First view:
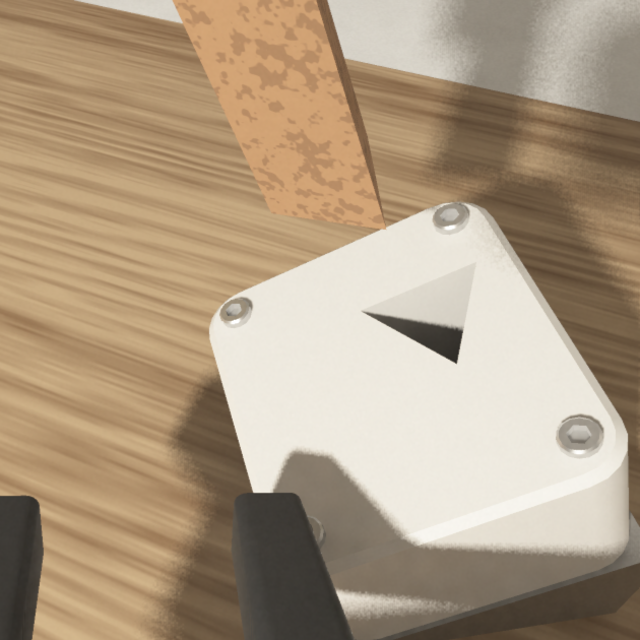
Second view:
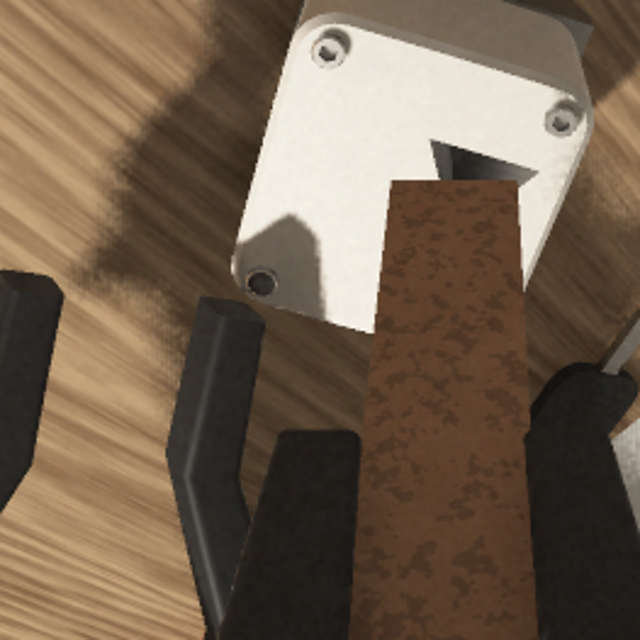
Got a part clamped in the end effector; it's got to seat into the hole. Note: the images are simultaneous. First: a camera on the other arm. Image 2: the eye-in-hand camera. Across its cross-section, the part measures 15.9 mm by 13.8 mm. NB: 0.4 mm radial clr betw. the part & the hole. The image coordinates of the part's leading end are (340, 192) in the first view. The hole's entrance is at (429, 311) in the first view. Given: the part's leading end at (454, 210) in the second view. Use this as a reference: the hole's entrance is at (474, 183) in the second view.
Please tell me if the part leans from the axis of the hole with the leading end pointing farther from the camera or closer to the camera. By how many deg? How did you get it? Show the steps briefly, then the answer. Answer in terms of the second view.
Leading end at (454, 210)
50 mm back along its center line: (445, 503)
If it were straight, that would be at (454, 478)
The difference has a component of 25.8 px farther from the camera
At about 7.78 px/mm, that's 25.8 / 7.78 = 3.3 mm
Its rear end leans asin(3.3 / 50) = 4° that way, so its leading end points closer to the camera
Answer: closer, 4°
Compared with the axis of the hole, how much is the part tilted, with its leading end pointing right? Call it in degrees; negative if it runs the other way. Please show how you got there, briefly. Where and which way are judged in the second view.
Leading end at (454, 210)
50 mm back along its center line: (445, 503)
If it were straight, that would be at (454, 478)
The difference has a component of 10.0 px left
At about 10.78 px/mm, that's 10.0 / 10.78 = 0.9 mm
Its rear end leans asin(0.9 / 50) = 1° that way, so its leading end points right
Answer: 1
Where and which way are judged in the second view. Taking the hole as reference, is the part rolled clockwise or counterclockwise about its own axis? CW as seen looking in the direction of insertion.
counterclockwise
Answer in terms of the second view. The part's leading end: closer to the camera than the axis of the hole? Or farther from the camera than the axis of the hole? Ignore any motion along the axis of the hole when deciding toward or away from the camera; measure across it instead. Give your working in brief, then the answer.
The second view: leading end at (454, 210), hole at (474, 183)
The first view: leading end at (340, 192), hole at (429, 311)
Let g be the gap along the axis, d the offset away from the second view's camera, and s the offset to the right in the second view
s ≈ -2.8 mm
In the second view it looks 3.3 mm out along the axis: 0.47 g + 0.88 d + 0.02 s = 3.3
In the first view it looks 18.0 mm out along the axis: 0.61 g - 0.71 d + 0.36 s = 18.0
Solving: g = 22.0 mm, d = -7.9 mm
Answer: closer
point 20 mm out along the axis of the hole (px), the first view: (401, 218)
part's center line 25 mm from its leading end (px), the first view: (287, 42)
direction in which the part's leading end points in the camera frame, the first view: [0.43, 0.46, 0.78]
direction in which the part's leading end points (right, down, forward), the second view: [0.04, -0.61, 0.79]
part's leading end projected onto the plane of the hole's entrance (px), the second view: (454, 135)
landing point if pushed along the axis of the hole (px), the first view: (378, 294)
